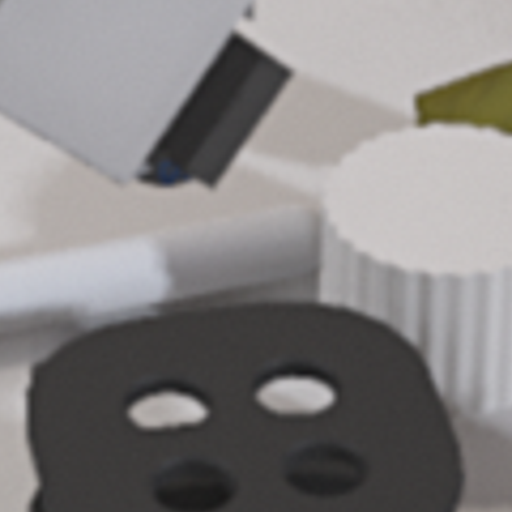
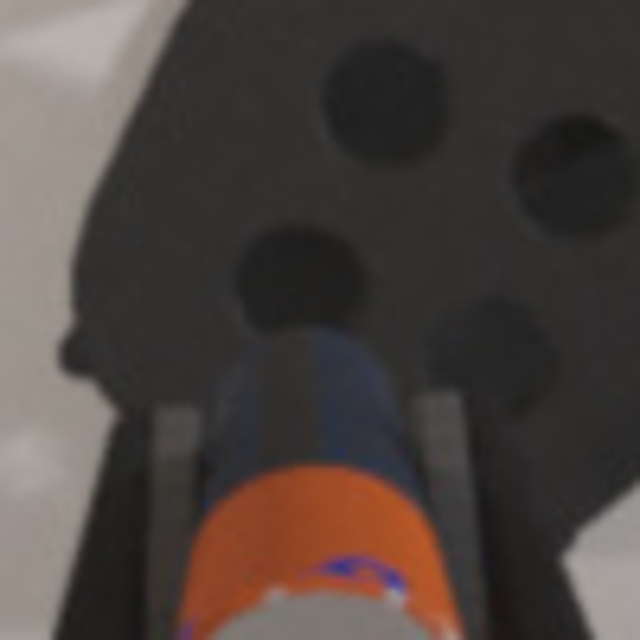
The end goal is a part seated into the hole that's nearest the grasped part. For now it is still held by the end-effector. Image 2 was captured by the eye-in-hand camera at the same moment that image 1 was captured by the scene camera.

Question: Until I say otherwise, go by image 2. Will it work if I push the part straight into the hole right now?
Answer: Yes. It's lined up and straight, so slide it straight in.
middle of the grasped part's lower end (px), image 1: (165, 166)
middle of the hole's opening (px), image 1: (167, 401)
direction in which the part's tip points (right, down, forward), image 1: [0.05, 0.77, 0.64]
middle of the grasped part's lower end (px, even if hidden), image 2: (306, 405)
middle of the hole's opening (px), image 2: (300, 288)
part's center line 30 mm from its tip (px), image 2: (314, 573)
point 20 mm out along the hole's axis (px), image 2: (302, 336)
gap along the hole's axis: 40.4 mm
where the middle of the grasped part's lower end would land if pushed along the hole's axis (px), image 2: (300, 288)
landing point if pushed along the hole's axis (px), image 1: (167, 401)
